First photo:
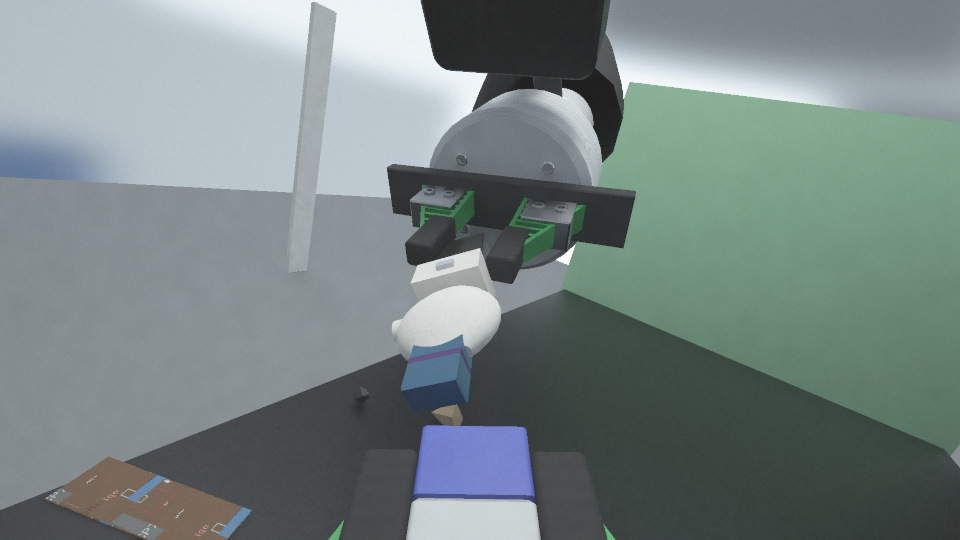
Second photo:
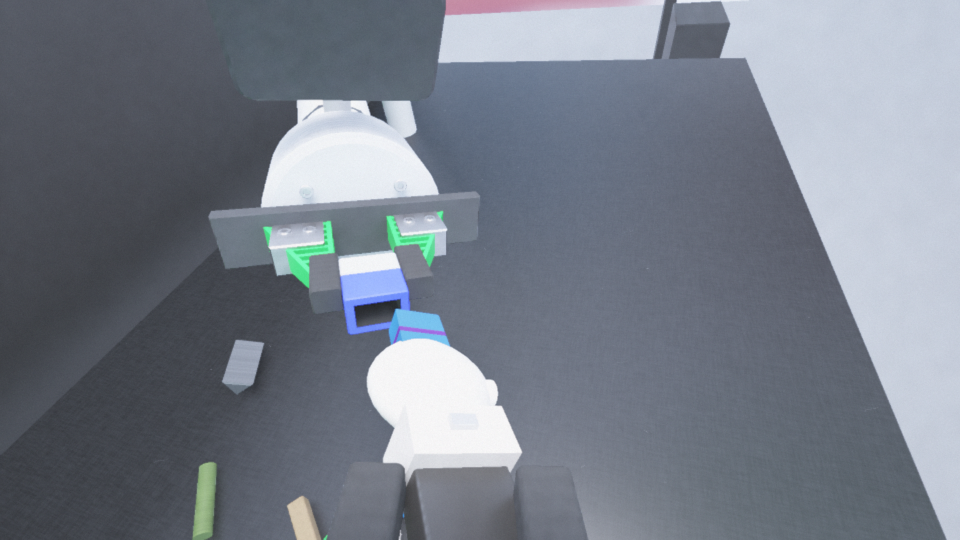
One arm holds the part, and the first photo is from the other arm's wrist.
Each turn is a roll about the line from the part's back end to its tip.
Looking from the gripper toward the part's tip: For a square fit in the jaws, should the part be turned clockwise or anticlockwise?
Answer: anticlockwise

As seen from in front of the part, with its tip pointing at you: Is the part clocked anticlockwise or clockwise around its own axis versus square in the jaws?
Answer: anticlockwise

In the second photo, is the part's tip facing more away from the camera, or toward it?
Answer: away

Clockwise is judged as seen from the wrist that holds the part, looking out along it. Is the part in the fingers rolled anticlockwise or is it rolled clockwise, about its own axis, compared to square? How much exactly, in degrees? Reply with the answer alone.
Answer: clockwise, 19°

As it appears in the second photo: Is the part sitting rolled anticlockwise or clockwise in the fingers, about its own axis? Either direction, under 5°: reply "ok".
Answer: clockwise
